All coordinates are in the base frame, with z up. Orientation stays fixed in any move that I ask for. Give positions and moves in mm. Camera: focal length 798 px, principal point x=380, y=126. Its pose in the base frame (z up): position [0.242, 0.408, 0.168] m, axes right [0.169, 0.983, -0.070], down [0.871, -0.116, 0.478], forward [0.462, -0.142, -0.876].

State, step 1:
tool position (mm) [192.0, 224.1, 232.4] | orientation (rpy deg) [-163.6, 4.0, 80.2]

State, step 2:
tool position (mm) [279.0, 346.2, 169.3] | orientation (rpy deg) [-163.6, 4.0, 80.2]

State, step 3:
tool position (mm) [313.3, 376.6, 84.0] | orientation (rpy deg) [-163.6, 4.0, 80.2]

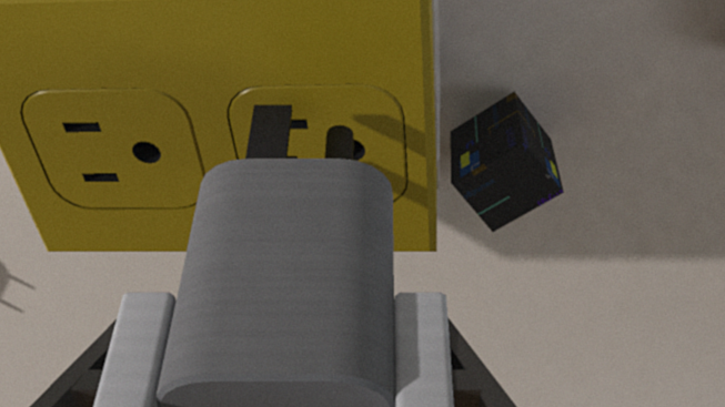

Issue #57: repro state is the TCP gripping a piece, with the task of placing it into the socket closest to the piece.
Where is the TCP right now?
[313.3, 376.6, 84.0]
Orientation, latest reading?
[-163.6, 4.0, 80.2]
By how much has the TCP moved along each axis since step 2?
[34.3, 30.4, -85.3]
